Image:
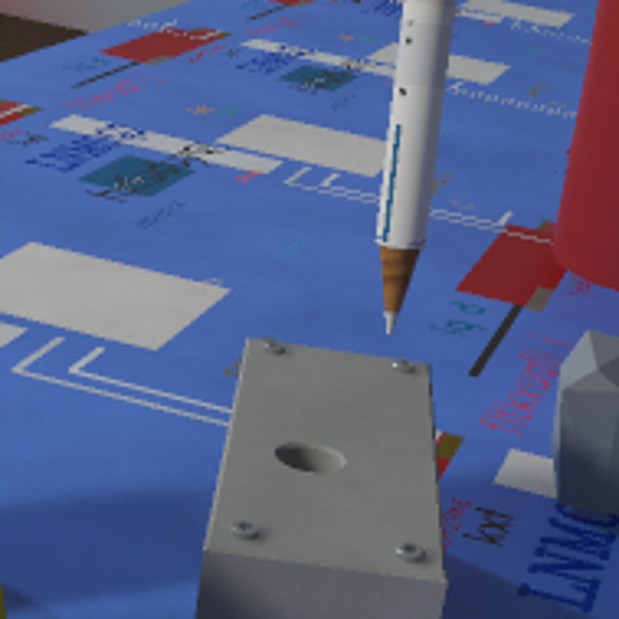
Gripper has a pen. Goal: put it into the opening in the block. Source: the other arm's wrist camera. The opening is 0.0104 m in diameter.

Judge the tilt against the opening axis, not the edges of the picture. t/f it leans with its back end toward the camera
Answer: false
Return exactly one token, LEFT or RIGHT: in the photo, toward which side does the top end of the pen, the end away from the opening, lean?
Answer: LEFT
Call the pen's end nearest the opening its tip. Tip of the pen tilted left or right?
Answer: Right
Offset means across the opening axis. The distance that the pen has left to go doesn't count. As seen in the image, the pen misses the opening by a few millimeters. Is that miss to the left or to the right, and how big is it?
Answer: To the right, 9.4 mm
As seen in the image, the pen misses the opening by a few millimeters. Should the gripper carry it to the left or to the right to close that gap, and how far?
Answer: To the left, 9.4 mm
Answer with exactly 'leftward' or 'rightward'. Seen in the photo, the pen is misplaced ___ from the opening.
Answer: rightward
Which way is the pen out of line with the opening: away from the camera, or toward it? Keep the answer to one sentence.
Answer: It is out of line toward the camera.
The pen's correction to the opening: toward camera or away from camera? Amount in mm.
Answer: Away from camera, 6.5 mm.
